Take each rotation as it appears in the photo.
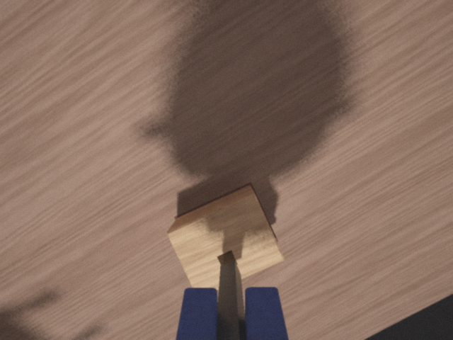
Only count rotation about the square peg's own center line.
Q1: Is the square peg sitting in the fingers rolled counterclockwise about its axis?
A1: Yes
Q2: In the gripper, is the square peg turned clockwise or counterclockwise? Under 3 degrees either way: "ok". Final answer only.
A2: Counterclockwise
